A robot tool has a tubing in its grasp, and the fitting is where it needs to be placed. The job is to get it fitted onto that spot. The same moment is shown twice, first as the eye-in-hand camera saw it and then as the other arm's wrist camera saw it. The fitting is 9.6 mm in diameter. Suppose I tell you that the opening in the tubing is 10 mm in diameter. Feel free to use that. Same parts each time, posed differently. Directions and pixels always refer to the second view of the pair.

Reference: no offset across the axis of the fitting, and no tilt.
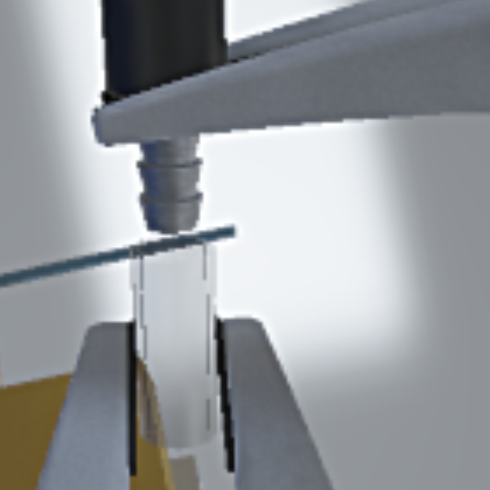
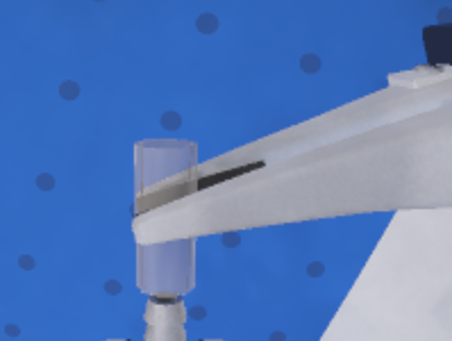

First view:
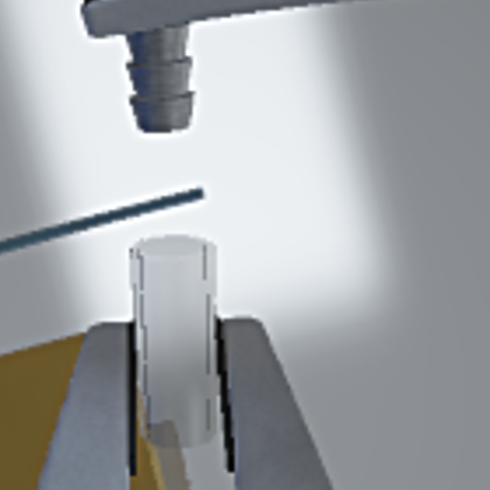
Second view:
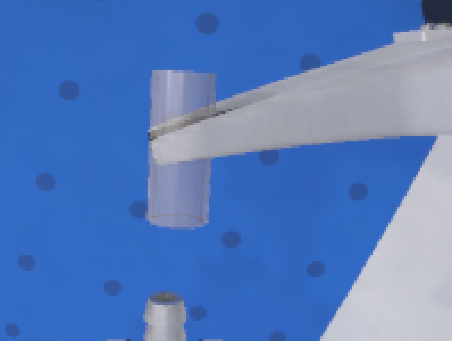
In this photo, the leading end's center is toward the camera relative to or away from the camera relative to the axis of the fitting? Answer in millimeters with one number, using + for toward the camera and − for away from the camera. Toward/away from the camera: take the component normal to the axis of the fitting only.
0
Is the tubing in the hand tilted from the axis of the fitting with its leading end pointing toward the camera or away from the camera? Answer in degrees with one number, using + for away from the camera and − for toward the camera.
-2
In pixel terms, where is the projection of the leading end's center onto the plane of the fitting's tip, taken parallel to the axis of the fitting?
[176, 297]
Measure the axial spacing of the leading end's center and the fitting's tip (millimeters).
18

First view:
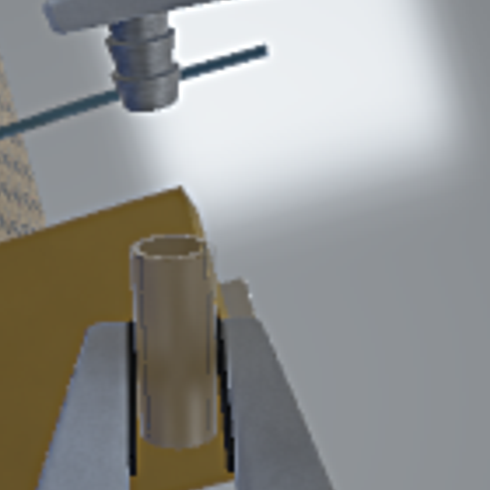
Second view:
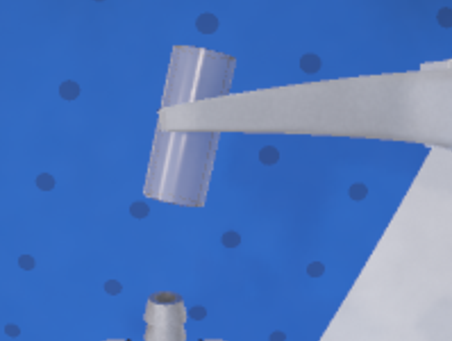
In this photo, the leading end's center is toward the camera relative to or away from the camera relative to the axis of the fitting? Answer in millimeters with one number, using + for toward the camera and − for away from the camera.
0
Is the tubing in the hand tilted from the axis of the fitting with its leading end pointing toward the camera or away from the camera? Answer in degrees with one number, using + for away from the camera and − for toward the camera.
-6
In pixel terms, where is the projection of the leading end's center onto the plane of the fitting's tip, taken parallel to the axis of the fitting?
[172, 297]
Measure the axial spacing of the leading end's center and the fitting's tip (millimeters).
22
